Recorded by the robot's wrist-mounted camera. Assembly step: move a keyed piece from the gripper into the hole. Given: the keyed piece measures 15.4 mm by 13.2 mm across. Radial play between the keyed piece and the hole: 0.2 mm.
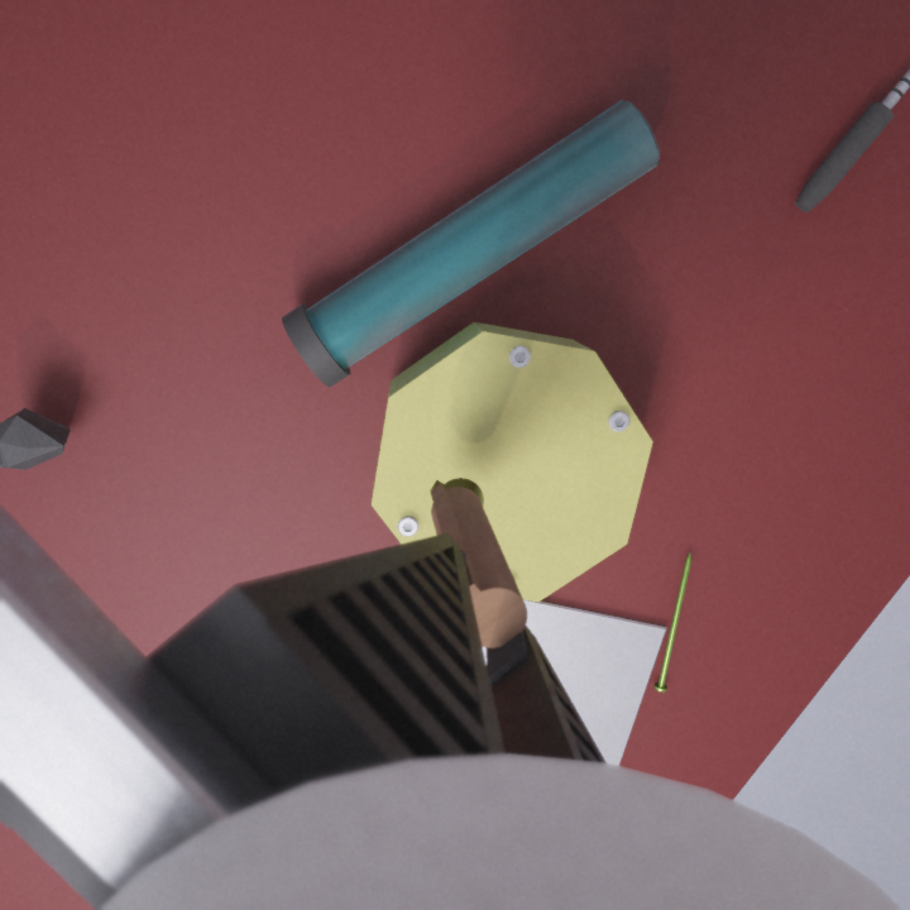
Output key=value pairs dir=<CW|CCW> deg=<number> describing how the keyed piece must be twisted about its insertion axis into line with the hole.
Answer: dir=CCW deg=17.8
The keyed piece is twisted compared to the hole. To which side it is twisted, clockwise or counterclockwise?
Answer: Clockwise
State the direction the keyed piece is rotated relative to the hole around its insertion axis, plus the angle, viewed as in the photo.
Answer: clockwise, 17.8°
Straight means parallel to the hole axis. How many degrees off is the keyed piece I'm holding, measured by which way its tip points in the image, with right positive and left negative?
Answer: -3.7°
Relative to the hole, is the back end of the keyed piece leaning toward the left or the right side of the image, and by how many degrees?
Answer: Toward the right side, 3.7 degrees
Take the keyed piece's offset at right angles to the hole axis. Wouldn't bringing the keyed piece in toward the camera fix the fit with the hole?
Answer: No
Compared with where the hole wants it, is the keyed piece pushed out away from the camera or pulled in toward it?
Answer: Pulled in
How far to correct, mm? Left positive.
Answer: -1.4 mm
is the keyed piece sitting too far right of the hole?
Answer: no
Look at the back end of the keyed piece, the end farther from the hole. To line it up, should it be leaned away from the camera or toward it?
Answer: Toward it
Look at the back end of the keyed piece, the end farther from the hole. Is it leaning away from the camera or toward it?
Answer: Away
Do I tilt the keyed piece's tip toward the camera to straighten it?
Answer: No.
